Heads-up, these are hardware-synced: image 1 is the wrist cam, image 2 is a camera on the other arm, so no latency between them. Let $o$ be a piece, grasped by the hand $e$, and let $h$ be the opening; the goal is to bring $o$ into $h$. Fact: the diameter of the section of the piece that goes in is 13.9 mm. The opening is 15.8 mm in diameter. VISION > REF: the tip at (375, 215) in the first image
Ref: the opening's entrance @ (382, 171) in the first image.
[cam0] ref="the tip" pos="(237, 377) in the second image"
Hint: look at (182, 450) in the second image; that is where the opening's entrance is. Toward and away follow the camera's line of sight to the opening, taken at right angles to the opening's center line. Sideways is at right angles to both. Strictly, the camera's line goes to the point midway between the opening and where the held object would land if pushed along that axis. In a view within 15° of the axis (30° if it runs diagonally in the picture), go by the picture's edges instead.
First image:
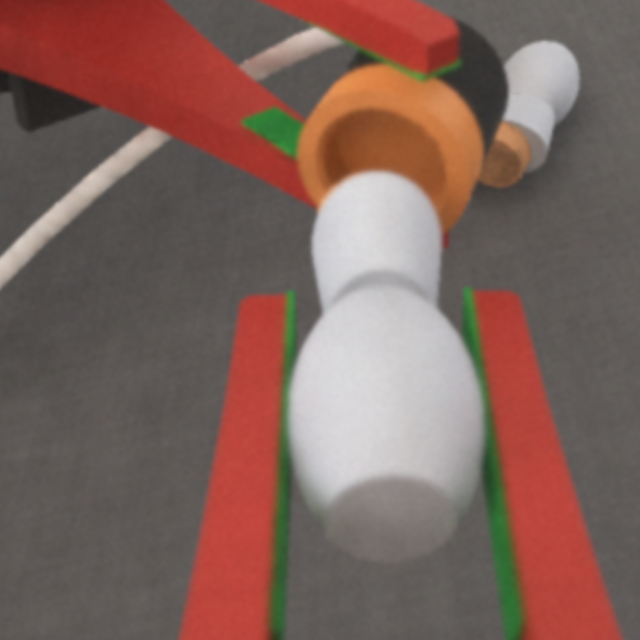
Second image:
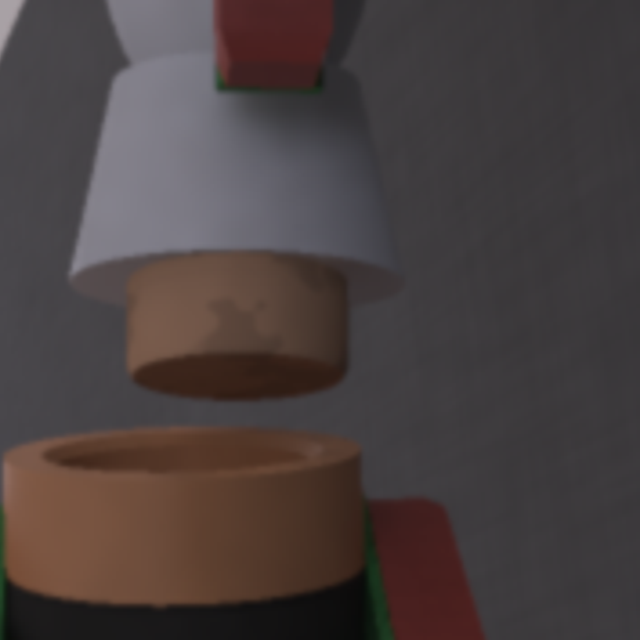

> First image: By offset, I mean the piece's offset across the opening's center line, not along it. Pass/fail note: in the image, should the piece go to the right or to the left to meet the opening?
To the left
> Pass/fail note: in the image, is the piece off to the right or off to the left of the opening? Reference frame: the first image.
Off to the right
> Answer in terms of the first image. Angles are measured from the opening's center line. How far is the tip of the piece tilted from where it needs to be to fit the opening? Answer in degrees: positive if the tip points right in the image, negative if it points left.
-19°
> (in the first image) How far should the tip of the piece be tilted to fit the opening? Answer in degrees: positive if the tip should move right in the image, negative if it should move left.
+19°
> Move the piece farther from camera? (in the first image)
No
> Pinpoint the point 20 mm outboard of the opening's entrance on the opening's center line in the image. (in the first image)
(327, 266)
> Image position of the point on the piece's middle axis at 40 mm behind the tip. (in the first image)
(389, 487)
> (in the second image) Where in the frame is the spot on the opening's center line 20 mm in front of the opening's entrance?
(173, 126)
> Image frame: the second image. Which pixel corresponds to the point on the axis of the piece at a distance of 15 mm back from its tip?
(236, 150)
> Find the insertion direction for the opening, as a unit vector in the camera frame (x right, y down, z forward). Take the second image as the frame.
[0.03, 1.00, 0.02]
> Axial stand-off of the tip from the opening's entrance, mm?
4.3 mm
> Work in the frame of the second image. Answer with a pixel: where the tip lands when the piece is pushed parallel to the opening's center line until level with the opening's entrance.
(239, 447)
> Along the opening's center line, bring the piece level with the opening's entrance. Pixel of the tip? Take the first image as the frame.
(385, 196)
